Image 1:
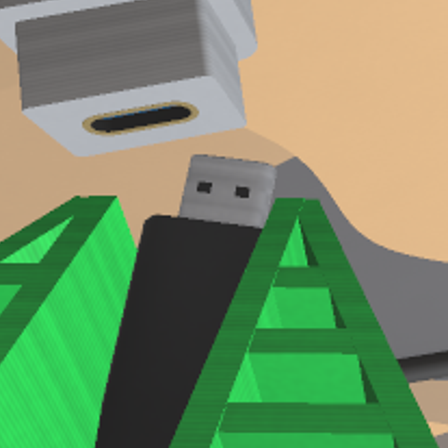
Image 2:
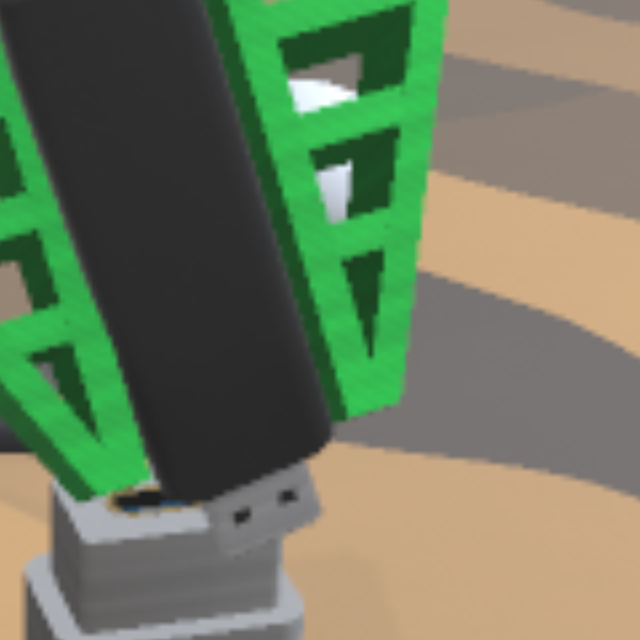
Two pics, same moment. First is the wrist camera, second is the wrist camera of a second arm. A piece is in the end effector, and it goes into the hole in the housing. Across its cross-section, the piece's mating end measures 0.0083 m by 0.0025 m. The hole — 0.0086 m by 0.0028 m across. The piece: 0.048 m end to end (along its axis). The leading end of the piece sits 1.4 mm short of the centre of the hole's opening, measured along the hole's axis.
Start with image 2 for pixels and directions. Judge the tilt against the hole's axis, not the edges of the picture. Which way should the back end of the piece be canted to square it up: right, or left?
It should be canted right.
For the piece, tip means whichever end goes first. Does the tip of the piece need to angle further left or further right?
Further left
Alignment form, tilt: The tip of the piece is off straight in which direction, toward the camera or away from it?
The tip is off straight by 7° away from the camera.
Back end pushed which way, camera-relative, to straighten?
Away from the camera.
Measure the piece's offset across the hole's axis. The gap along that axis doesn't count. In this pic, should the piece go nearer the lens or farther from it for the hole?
Farther
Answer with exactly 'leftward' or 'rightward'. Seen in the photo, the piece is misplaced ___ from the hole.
rightward
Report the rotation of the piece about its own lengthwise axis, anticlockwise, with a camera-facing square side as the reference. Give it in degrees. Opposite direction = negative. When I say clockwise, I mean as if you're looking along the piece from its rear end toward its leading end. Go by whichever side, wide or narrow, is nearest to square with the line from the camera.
9
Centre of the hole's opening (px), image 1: x=141, y=118
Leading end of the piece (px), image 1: x=234, y=161
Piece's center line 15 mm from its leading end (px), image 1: x=202, y=312
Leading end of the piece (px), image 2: x=270, y=532
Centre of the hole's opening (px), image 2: x=167, y=498
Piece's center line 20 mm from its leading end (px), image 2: x=197, y=312
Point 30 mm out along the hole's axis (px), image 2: x=182, y=132
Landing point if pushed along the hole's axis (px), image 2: x=269, y=549
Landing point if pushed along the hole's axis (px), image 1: x=232, y=148
